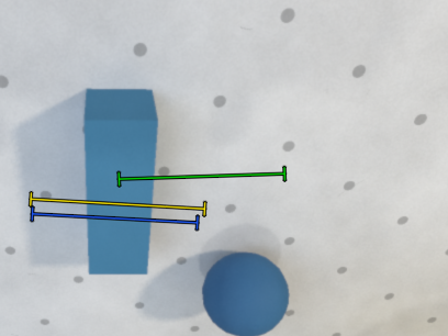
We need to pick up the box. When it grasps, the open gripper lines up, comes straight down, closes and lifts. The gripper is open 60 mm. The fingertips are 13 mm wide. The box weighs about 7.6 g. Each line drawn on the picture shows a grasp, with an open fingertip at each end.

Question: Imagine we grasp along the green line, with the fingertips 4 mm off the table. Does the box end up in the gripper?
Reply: No
